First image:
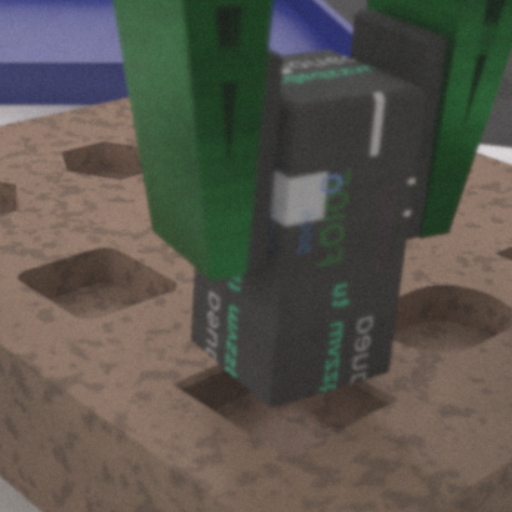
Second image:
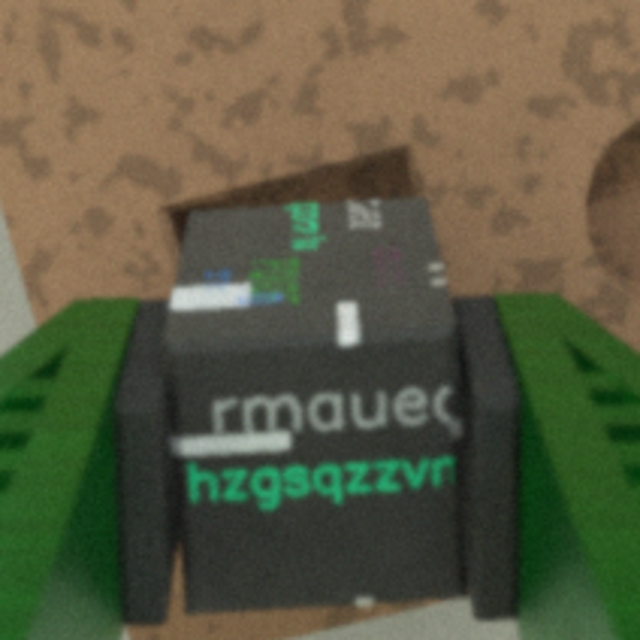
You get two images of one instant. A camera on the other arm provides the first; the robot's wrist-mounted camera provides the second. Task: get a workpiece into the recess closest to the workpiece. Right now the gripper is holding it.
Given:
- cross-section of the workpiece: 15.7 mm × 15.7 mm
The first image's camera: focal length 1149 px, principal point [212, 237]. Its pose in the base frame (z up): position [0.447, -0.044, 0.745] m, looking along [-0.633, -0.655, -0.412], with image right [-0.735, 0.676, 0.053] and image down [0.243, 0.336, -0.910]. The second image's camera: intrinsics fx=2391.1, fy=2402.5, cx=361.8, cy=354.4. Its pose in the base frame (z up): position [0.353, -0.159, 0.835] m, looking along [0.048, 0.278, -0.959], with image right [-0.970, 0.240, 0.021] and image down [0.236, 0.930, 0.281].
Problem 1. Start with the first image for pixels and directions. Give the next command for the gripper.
Turn the workpiece 11° counterclockwise, as seen from its tail end. Then slide it straight in.
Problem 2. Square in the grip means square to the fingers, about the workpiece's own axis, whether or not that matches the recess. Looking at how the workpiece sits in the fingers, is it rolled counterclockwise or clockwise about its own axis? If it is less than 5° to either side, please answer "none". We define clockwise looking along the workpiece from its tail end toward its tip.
none
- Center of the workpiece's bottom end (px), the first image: [287, 360]
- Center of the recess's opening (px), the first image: [285, 391]
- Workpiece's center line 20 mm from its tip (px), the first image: [303, 192]
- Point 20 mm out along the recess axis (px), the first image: [300, 228]
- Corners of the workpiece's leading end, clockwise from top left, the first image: [197, 345], [302, 318], [381, 375], [270, 408]
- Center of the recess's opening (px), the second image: [316, 300]
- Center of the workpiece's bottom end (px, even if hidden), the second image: [316, 316]
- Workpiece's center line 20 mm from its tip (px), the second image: [317, 406]
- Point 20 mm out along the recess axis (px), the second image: [317, 386]
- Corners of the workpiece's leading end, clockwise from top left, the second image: [199, 217], [418, 204], [429, 414], [215, 426]
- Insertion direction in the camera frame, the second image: [-0.02, -0.28, 0.96]
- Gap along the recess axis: 4.1 mm
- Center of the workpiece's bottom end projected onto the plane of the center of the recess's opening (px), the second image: [315, 300]
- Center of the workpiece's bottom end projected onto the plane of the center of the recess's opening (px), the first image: [284, 392]
